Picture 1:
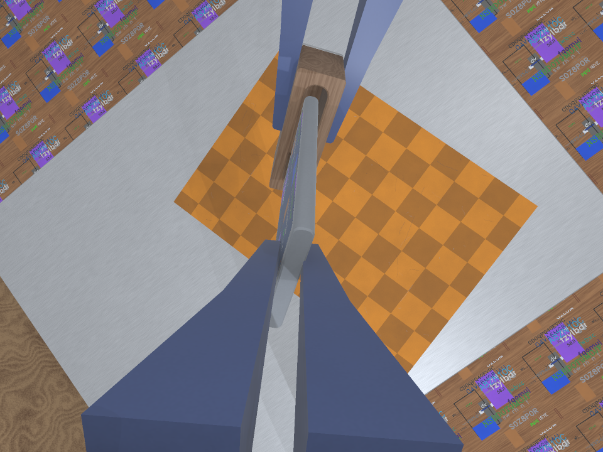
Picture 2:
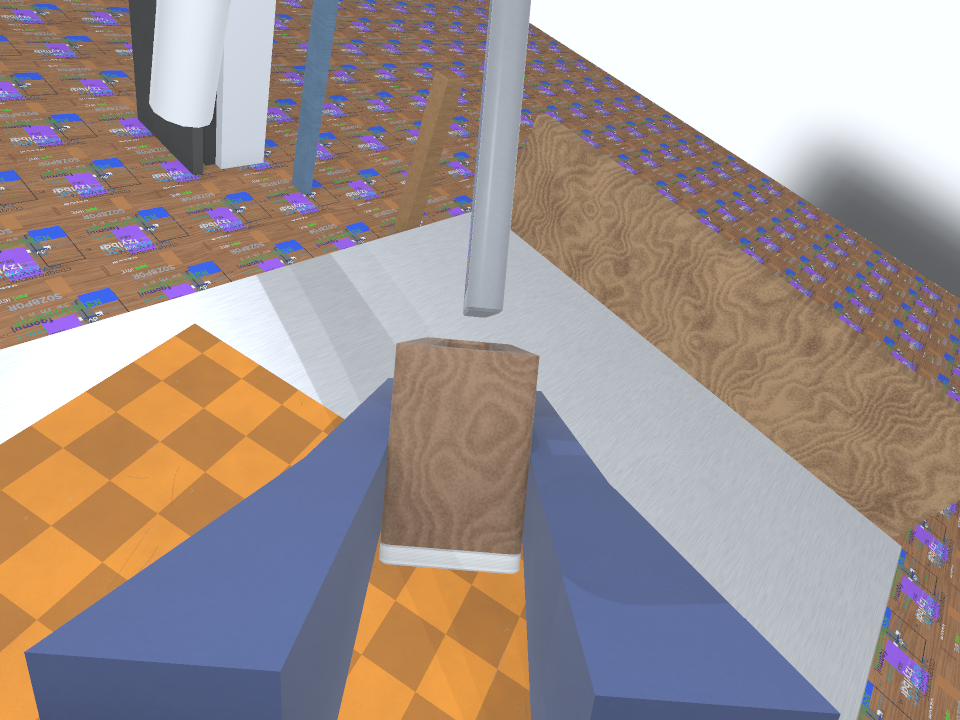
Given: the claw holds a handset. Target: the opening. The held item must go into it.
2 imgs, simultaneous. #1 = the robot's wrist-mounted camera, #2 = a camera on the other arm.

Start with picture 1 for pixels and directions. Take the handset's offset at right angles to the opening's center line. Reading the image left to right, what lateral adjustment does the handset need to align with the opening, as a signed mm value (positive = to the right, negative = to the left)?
+2.0 mm

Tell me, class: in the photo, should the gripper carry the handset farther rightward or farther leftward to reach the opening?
It should carry it farther rightward.

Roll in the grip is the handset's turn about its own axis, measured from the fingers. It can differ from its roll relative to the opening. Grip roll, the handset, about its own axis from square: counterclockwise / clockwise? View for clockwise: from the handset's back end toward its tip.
Clockwise
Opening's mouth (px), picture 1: (303, 140)
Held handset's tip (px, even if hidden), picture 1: (299, 146)
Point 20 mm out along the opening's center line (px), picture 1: (301, 157)
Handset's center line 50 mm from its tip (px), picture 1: (294, 197)
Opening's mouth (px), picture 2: (468, 344)
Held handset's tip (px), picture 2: (478, 314)
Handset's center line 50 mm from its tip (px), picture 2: (495, 122)
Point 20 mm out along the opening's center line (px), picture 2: (475, 268)
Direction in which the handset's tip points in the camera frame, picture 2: [-0.09, 0.99, 0.05]
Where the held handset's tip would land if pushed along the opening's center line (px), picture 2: (476, 344)
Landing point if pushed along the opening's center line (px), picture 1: (300, 139)
